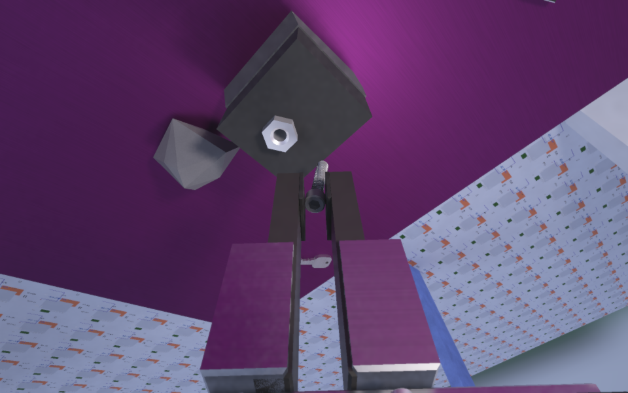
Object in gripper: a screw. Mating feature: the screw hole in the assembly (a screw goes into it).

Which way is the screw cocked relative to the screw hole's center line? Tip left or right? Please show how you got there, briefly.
Tip at (322, 165)
30 mm back along its center line: (316, 196)
If it were straight, that would be at (324, 198)
The difference has a component of 8.9 px left
At about 2.22 px/mm, that's 8.9 / 2.22 = 4.0 mm
Its tail end leans asin(4.0 / 30) = 8° that way, so its tip points right
Final answer: right

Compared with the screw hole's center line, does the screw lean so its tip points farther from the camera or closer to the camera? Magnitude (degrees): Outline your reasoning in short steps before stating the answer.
If it were straight, the screw would be seen about 29° from end-on
It's seen about 28° from end-on
Its tail end leans 29 - 28 = 1° closer to the camera, so its tip points farther from the camera
Final answer: 1 deg farther

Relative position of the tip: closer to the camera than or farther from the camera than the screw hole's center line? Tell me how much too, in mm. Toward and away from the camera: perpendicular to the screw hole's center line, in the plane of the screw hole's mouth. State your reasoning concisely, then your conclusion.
Tip at (322, 165), screw hole at (279, 136)
Gap along the axis ≈ 7.2 mm
Pushed straight in, it lands at (322, 159)
Its miss has a component of 20.9 px farther from the camera
Scale that way ≈ 1.72 px/mm
Offset = 20.9 / 1.72 = 12.2 mm
Final answer: 12.2 mm farther
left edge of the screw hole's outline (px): (272, 136)
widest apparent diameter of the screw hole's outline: 14 px
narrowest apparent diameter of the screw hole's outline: 12 px
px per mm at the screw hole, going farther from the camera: 1.8
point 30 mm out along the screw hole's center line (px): (275, 165)
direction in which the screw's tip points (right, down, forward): [0.12, -0.53, 0.84]
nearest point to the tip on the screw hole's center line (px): (278, 142)
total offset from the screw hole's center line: 25.7 mm
